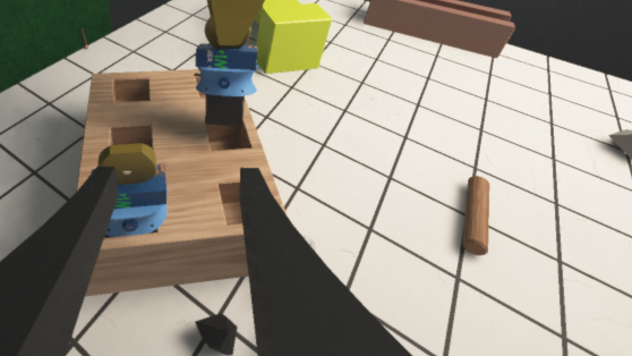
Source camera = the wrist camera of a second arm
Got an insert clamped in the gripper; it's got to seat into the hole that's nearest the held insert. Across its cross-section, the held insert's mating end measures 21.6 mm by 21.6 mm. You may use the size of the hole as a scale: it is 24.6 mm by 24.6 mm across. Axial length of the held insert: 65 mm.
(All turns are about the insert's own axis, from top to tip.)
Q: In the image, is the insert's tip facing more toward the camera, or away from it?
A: away
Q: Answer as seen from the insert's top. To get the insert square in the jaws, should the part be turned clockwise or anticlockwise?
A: anticlockwise
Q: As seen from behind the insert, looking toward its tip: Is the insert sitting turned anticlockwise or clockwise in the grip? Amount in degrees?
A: clockwise, 18 deg
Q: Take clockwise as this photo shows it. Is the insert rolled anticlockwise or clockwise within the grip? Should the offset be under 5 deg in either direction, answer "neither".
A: clockwise
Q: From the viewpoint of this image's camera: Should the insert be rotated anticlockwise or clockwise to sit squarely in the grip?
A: anticlockwise
